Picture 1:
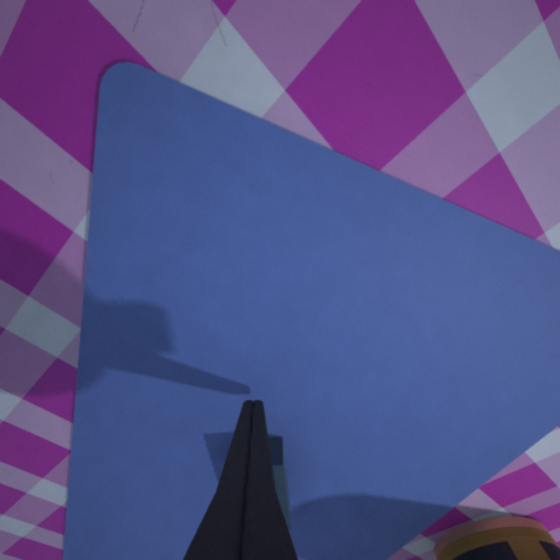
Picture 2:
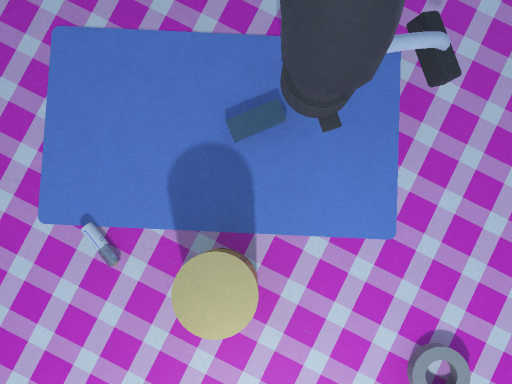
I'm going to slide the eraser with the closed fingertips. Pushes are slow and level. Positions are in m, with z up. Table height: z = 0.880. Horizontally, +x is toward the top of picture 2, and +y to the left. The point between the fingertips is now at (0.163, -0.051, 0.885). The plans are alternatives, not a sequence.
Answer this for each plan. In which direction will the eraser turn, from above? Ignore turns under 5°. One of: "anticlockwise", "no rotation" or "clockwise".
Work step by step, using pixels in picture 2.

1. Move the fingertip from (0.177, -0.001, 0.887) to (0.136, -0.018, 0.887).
Center of mass: (256, 120)
Path: (262, 88) to (278, 126)
Looking along the push, its line passes 0.020 m left of the center of mass.
Pushing on the left turns it clockwise.
Answer: clockwise

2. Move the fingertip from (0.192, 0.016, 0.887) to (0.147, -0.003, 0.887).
Center of mass: (256, 120)
Path: (246, 74) to (264, 115)
Looking along the push, its line passes 0.010 m left of the center of mass.
Pushing on the left turns it clockwise.
Answer: clockwise

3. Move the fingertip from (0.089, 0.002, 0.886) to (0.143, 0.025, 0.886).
Center of mass: (256, 120)
Path: (259, 169) to (237, 119)
Looking along the push, its line passes 0.017 m left of the center of mass.
Pushing on the left turns it clockwise.
Answer: clockwise
